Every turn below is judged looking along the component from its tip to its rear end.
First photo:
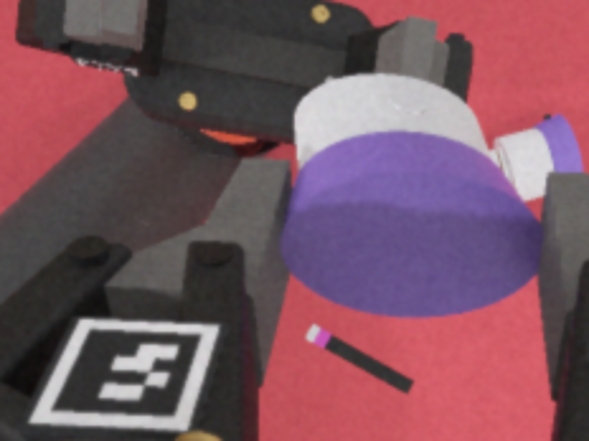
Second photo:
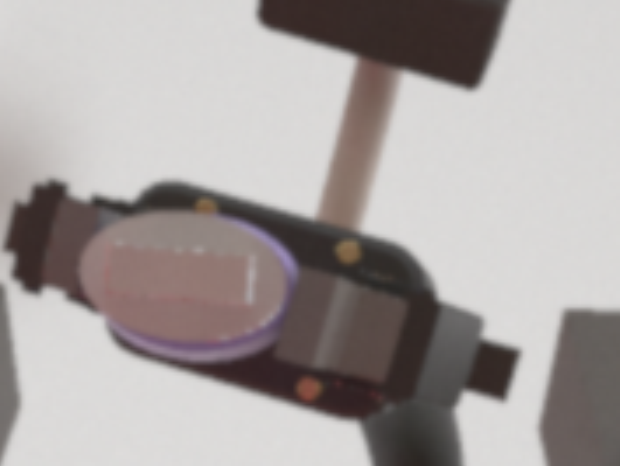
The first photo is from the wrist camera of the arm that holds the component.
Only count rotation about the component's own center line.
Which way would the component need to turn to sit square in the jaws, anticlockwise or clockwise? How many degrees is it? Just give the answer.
12° clockwise
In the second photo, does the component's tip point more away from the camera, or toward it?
toward
